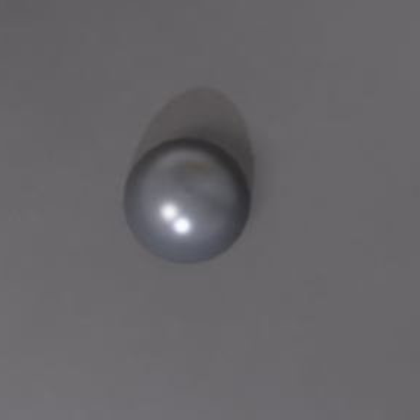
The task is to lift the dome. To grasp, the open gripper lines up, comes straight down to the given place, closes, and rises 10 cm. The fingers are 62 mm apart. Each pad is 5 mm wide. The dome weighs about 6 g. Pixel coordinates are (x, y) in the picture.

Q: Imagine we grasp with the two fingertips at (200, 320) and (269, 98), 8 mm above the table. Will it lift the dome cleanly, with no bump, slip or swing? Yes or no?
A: No
